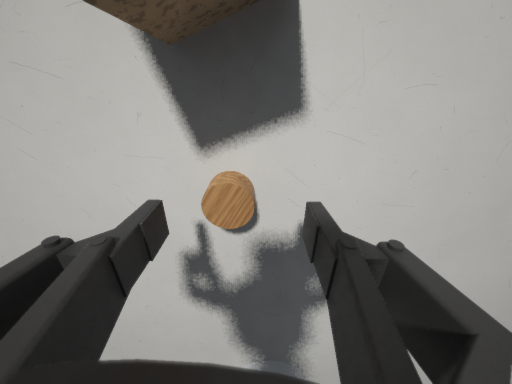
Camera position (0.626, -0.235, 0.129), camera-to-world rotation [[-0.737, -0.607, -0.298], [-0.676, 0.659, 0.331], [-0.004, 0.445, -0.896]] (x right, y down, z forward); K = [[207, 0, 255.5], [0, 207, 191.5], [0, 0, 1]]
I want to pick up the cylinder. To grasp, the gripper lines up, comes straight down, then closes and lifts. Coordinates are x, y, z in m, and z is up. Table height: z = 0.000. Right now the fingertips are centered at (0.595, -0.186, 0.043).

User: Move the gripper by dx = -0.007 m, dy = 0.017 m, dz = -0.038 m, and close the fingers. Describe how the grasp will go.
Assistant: It's held firmly, and lifts cleanly.

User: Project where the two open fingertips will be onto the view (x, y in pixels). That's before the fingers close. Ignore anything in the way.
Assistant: (184, 208) and (282, 209)

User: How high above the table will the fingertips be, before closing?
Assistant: 0.006 m

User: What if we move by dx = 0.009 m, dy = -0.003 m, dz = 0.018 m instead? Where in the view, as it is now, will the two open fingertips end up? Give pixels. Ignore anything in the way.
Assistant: (133, 225) and (304, 227)
